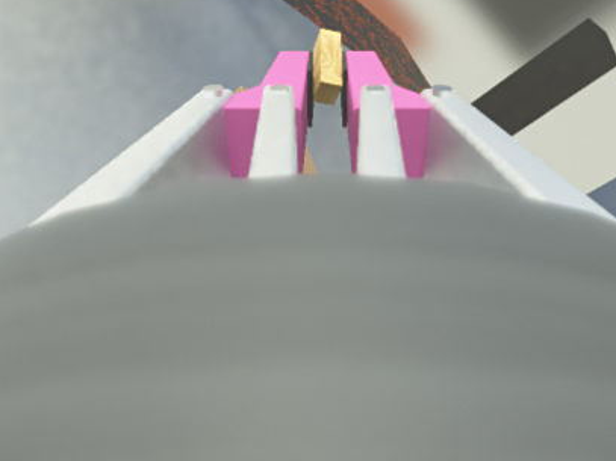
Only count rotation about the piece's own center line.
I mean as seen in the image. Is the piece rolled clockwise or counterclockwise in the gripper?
clockwise
